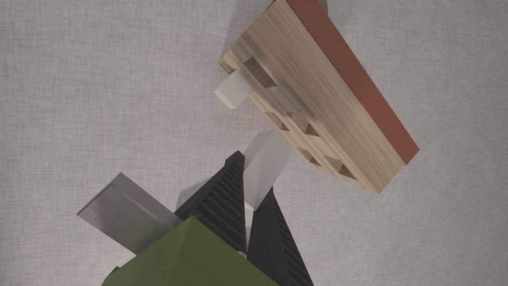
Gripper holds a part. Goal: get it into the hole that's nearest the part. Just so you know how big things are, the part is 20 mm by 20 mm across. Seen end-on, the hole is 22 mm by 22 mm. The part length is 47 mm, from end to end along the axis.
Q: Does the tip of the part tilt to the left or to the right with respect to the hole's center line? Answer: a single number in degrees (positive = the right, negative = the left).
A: -7
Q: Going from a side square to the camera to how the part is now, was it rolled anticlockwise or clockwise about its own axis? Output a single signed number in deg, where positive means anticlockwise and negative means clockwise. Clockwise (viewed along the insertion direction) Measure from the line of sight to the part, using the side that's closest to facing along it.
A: -25
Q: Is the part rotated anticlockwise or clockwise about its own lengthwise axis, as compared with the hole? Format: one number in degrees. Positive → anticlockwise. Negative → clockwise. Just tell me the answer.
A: -1
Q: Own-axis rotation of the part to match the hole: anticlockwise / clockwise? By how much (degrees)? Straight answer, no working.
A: Anticlockwise, 1°
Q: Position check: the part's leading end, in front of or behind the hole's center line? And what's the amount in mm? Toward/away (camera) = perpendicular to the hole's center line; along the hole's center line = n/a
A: In front, 2.0 mm
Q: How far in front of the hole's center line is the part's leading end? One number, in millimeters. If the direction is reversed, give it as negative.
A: 2.0
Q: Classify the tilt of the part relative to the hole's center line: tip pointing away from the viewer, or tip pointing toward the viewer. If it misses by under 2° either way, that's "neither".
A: Away
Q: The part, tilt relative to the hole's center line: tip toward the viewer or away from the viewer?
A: Away
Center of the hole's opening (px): (302, 124)
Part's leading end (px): (277, 140)
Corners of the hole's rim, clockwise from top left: (285, 112), (300, 112), (321, 137), (304, 134)
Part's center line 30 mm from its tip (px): (251, 176)
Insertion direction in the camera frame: [0.68, -0.72, 0.13]
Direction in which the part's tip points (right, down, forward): [0.56, -0.74, 0.37]
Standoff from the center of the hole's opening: 20.1 mm
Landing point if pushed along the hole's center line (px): (297, 118)
